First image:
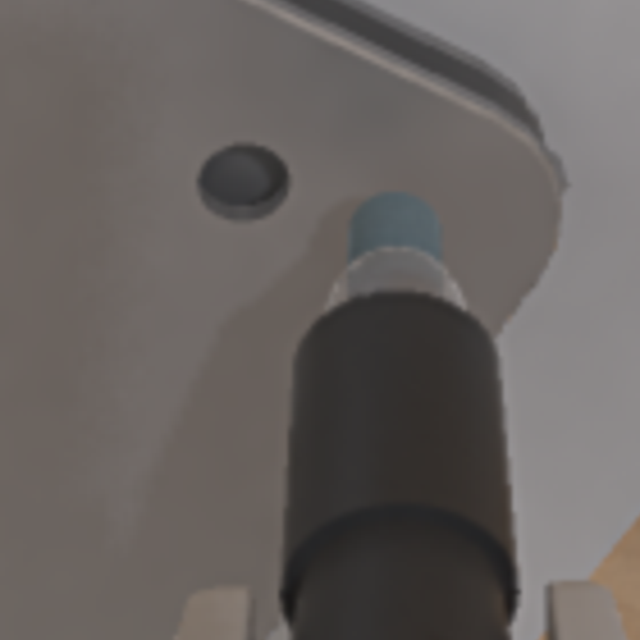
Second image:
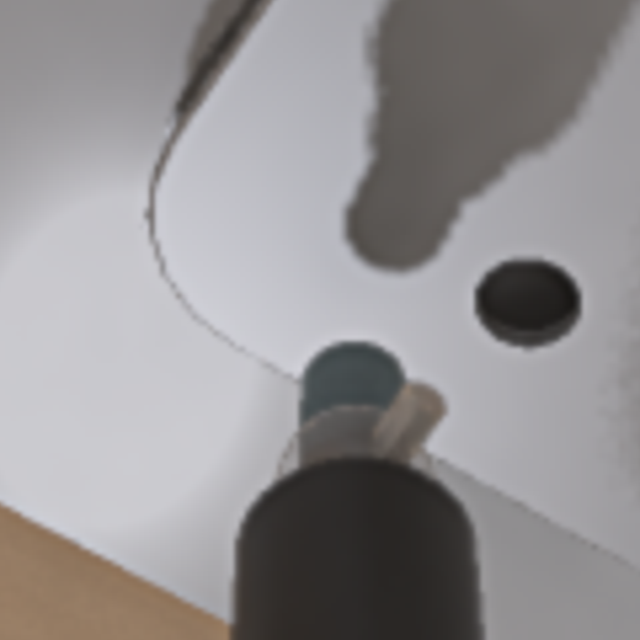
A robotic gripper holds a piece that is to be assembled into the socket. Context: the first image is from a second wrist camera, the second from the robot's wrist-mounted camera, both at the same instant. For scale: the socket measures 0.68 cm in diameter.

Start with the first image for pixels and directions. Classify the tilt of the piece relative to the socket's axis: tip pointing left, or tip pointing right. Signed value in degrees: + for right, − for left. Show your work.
Tip at (394, 227)
30 mm back along its center line: (399, 536)
If it were straight, that would be at (444, 534)
The difference has a component of 45.7 px left
At about 17.59 px/mm, that's 45.7 / 17.59 = 2.6 mm
Its rear end leans asin(2.6 / 30) = 5° that way, so its tip points right
Answer: 5
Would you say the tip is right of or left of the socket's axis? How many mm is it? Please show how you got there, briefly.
Tip at (394, 227), socket at (243, 183)
Gap along the axis ≈ 8.0 mm
Pushed straight in, it lands at (384, 164)
Its miss has a component of 141.6 px right
Scale that way ≈ 13.6 px/mm
Offset = 141.6 / 13.6 = 10.4 mm
Answer: 10.4 mm right
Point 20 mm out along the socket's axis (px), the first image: (252, 357)
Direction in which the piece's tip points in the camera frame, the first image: [-0.02, -0.44, 0.90]
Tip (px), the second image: (353, 382)
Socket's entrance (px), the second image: (527, 303)
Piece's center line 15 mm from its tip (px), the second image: (356, 544)
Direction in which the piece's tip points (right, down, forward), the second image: [-0.02, -0.44, 0.90]
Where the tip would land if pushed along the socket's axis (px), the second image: (363, 308)
